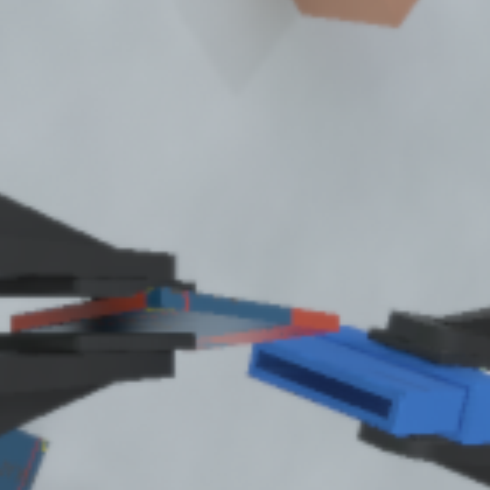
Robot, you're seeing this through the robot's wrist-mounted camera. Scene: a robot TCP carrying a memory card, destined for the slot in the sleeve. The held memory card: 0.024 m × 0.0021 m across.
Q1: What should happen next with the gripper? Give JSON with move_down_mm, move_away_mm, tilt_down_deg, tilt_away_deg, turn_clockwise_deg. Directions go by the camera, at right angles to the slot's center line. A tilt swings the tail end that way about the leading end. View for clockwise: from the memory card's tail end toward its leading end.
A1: {"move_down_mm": 6.3, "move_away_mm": 0.7, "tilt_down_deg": 3, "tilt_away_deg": 5, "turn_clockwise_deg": 22}

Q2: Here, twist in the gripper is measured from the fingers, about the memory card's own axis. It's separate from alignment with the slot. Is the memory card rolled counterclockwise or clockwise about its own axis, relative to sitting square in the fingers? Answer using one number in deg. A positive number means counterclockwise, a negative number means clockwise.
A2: 7

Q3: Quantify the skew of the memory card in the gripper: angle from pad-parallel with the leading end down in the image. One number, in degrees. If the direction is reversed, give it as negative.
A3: 5

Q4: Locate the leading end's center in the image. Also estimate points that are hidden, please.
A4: (262, 334)

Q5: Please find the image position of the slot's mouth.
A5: (320, 383)

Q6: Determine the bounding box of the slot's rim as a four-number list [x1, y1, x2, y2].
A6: [255, 349, 392, 419]

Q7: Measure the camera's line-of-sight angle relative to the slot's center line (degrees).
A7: 41°

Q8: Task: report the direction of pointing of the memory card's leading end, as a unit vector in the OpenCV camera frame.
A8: [0.44, 0.07, 0.90]

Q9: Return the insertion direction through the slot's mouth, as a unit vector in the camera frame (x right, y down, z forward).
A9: [0.51, 0.02, 0.86]

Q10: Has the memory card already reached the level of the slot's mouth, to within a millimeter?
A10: No

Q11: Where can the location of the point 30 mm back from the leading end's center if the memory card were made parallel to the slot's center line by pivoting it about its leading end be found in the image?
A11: (79, 328)

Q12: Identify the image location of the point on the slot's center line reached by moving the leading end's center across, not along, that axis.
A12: (258, 384)

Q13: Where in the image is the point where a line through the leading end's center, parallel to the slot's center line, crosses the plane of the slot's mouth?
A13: (325, 336)
